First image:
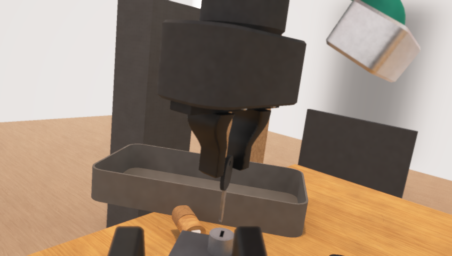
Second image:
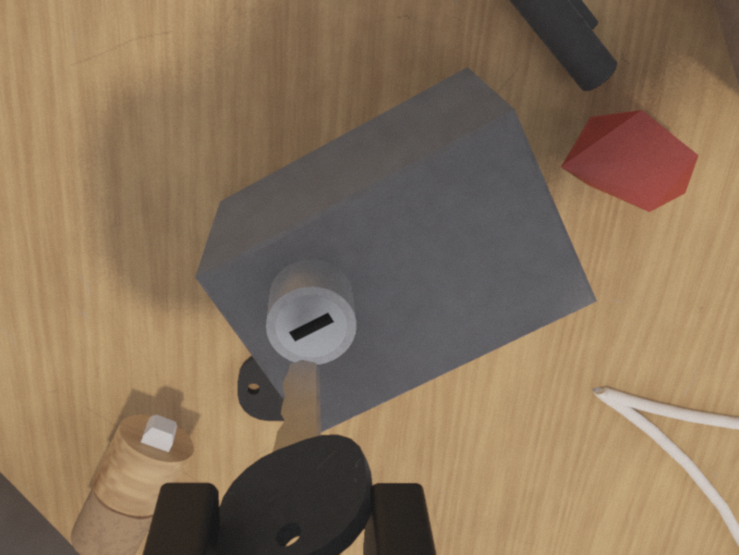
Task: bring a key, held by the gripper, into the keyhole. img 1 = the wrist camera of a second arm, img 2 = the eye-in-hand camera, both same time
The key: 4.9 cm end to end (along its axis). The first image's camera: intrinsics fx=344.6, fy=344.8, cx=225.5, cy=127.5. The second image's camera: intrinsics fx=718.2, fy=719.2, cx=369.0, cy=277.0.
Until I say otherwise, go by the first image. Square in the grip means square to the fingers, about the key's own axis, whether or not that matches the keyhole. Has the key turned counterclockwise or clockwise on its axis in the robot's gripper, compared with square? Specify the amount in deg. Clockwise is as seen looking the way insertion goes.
26° counterclockwise
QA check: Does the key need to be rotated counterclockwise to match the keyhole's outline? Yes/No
Yes
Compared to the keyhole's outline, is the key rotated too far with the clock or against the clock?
with
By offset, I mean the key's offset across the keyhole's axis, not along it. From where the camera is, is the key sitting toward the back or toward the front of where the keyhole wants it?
back
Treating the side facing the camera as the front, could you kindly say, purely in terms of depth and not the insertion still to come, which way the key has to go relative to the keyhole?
Toward the front
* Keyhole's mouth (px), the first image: (221, 233)
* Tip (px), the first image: (220, 221)
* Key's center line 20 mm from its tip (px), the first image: (223, 195)
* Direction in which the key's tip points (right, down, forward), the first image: [-0.12, 0.97, 0.21]
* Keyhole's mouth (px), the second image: (311, 327)
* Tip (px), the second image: (297, 365)
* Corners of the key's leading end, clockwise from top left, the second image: (289, 364), (301, 359), (305, 366), (293, 371)
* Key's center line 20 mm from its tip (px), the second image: (295, 430)
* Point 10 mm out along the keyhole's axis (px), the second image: (311, 353)
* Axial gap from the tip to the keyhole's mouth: 7.4 mm
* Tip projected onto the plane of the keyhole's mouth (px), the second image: (298, 345)
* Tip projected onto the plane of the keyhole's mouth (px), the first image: (219, 230)
